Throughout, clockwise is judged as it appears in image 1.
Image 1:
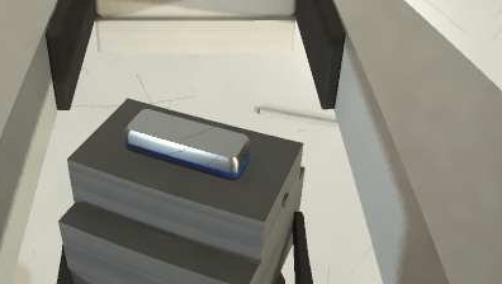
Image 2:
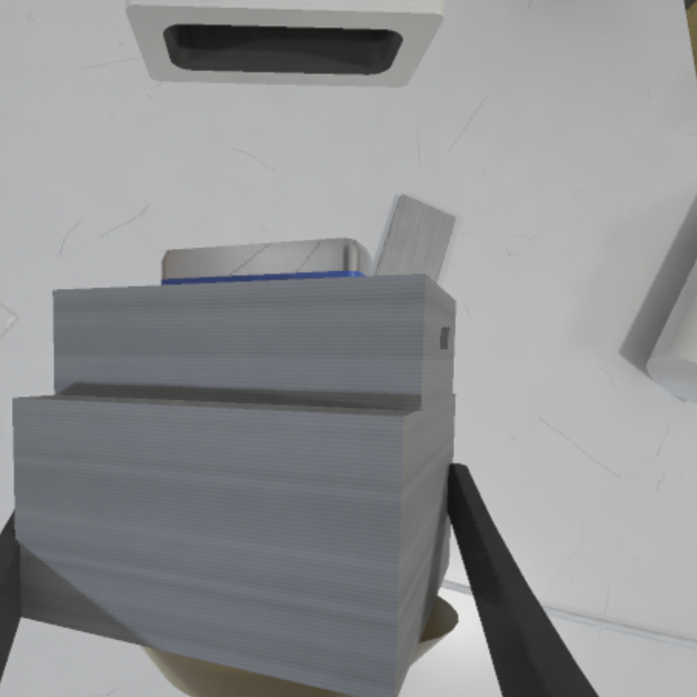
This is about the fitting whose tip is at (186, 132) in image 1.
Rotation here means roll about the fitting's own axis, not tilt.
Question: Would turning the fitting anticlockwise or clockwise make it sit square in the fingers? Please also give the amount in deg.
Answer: Anticlockwise, 25 deg

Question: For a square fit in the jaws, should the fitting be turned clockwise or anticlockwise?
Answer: Anticlockwise
